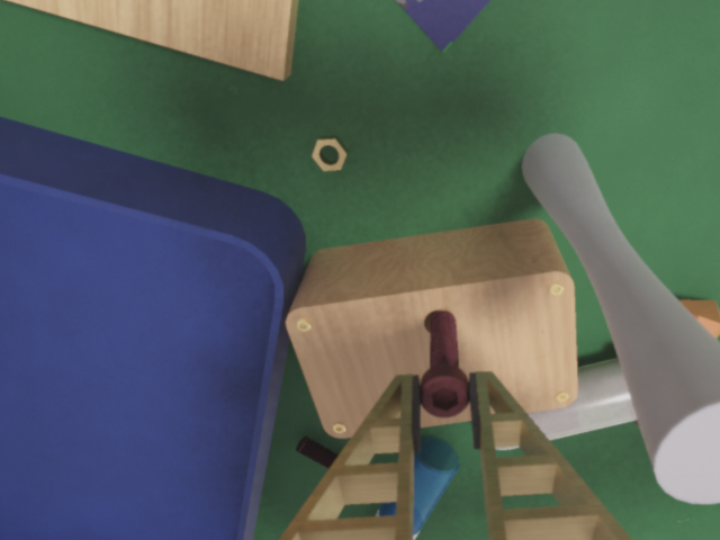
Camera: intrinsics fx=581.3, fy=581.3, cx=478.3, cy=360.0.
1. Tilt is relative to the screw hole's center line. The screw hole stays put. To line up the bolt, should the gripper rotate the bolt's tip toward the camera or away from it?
Rotate the tip 4° toward the camera.
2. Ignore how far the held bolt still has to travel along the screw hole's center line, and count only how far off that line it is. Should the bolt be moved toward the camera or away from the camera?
away from the camera
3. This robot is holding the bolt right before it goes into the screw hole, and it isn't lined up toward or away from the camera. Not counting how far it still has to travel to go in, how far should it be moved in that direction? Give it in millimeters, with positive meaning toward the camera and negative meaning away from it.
-1.5 mm
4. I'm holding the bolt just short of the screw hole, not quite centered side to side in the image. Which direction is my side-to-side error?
Rightward.
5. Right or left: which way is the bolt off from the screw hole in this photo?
It's off to the right.
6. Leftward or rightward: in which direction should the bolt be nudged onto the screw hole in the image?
Leftward
